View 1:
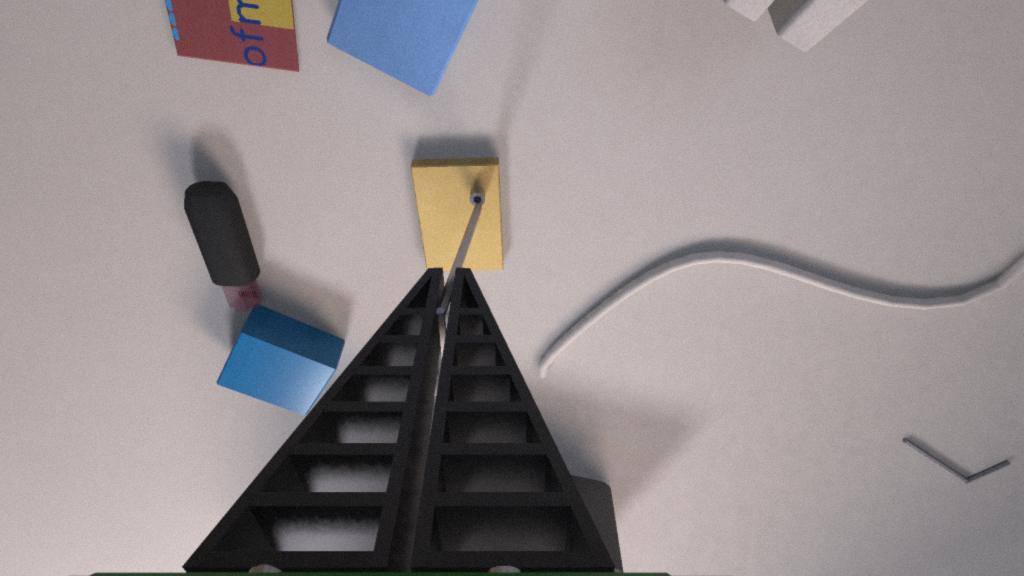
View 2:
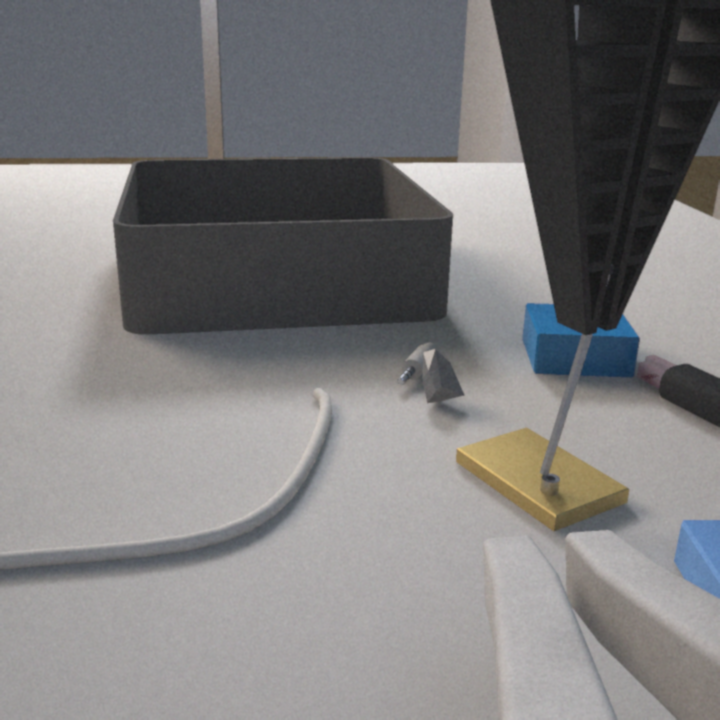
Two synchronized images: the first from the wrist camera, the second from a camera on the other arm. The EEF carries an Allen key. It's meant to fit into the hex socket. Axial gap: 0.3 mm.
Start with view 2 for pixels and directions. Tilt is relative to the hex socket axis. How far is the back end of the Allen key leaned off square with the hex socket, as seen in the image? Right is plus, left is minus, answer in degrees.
9°
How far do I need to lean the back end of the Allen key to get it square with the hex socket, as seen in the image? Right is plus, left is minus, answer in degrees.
-9°
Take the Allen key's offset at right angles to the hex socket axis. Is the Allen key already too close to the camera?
No
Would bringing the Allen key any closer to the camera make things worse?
No
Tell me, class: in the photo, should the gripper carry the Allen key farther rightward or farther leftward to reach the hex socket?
It should carry it farther rightward.
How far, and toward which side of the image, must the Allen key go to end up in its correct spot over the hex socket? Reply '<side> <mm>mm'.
right 2.2mm
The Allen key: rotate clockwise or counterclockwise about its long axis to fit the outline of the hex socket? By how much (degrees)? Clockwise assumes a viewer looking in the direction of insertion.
Can't tell exactly from this view: somewhere between 18 degrees clockwise and 14 degrees counterclockwise. A closer look or another angle would help.
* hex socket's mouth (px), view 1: (477, 199)
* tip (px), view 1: (478, 206)
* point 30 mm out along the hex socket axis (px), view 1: (473, 246)
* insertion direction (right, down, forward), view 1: [0.00, -0.63, 0.77]
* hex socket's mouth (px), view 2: (550, 478)
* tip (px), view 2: (544, 473)
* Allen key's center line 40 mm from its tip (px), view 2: (579, 361)
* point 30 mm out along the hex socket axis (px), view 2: (561, 391)
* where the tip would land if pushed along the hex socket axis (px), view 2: (544, 474)
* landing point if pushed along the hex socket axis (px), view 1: (478, 205)
